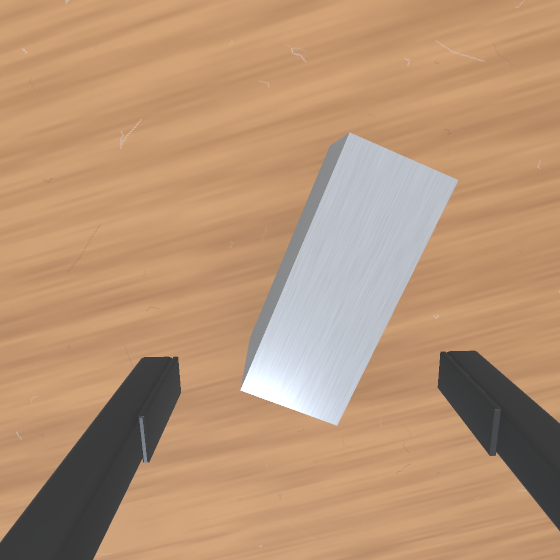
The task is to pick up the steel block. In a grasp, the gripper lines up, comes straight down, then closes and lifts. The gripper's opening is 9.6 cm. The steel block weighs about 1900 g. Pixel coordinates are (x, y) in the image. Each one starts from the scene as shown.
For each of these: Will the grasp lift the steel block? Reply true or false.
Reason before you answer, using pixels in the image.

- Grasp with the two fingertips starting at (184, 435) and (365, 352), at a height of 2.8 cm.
Way in: clear.
The fingers overlap it by 2.8 cm from their tips.
They meet a corner or a slope.
That's too steep for friction to hold.
Answer: false

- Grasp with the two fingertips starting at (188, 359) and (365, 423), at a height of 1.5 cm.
Way in: clear.
Between the pads: nothing. They close 0.8 cm to the side of it.
Answer: false
